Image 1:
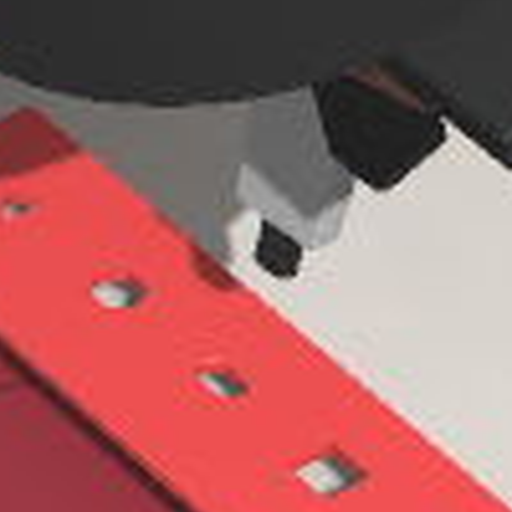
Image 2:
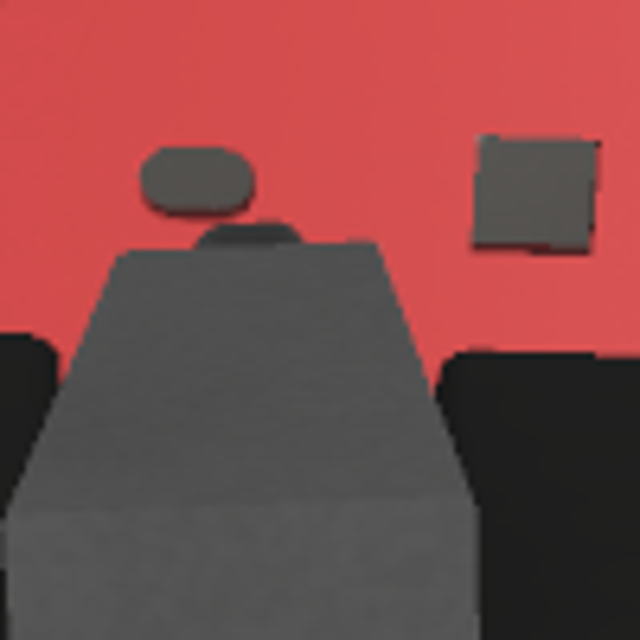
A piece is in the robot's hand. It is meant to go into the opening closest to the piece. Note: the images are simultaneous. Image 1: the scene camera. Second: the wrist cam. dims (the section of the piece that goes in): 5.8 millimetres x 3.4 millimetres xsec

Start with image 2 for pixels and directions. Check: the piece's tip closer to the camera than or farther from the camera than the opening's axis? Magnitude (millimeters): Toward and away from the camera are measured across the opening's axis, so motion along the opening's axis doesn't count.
closer, 2.5 mm

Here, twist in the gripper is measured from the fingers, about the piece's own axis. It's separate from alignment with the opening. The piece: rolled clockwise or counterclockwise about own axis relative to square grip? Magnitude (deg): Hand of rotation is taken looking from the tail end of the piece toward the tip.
counterclockwise, 4.7°

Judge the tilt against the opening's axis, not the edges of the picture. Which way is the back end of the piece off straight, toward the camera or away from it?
Toward the camera, by 4.6°.

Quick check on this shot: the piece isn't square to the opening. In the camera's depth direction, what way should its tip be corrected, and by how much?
Toward the camera, 4.6°
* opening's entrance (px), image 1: (222, 378)
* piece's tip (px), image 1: (275, 265)
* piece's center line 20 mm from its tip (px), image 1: (308, 126)
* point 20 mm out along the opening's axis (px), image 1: (242, 249)
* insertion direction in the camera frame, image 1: [0.00, 0.64, 0.77]
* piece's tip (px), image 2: (250, 254)
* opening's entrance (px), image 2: (195, 183)
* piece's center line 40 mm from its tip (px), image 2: (243, 526)
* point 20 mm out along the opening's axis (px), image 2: (182, 306)
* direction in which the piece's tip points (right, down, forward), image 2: [-0.02, -0.23, 0.97]
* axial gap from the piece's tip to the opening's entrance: 18.7 mm
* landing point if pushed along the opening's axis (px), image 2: (254, 144)
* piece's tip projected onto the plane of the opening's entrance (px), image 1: (256, 385)

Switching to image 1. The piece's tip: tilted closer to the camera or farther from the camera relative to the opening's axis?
closer

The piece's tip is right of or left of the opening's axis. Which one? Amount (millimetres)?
right, 4.0 mm

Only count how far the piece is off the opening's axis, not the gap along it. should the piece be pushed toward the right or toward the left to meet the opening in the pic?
toward the left
